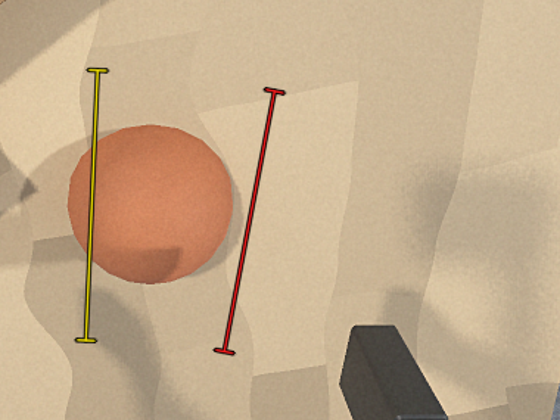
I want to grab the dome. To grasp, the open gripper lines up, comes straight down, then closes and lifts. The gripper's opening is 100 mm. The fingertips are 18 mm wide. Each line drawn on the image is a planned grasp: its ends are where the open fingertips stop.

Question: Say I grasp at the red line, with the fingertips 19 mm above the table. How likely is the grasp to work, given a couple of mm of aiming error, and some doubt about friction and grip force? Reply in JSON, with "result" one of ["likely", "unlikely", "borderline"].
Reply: {"result": "unlikely"}
